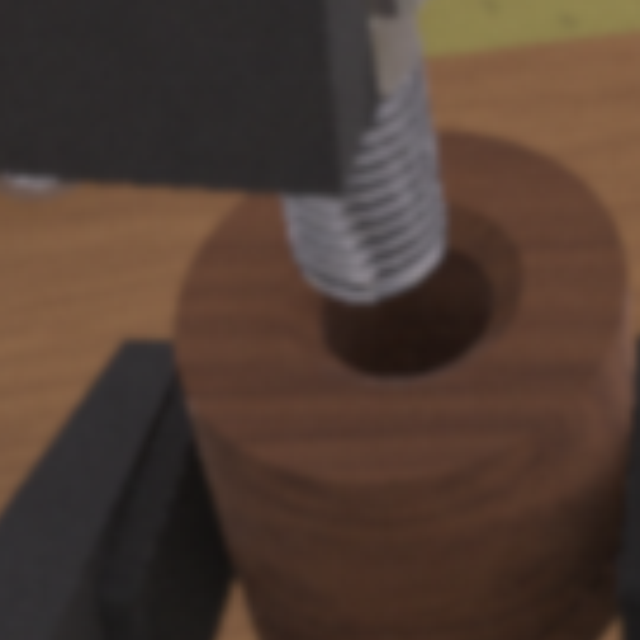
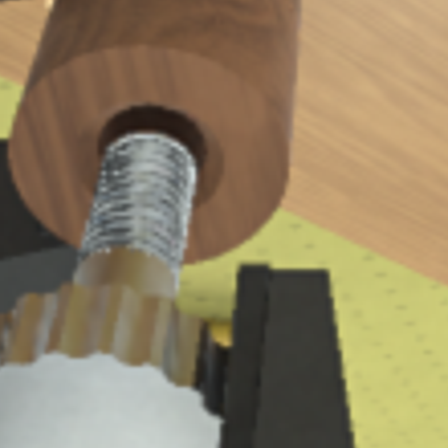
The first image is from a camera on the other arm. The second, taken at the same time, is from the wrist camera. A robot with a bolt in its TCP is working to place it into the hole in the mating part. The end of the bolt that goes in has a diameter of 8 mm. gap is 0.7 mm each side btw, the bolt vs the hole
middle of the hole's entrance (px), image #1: (404, 287)
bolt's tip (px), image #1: (371, 245)
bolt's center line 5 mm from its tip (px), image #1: (360, 179)
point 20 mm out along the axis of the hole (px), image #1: (359, 4)
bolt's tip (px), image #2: (149, 167)
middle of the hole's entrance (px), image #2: (149, 161)
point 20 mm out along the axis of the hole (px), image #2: (114, 338)
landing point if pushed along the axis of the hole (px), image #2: (153, 146)
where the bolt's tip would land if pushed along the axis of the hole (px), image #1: (377, 279)

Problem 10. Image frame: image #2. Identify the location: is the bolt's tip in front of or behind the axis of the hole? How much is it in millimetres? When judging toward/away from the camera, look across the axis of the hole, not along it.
in front, 1.6 mm

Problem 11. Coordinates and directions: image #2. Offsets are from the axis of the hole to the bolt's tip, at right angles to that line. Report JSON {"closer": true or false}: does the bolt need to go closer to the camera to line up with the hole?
{"closer": false}
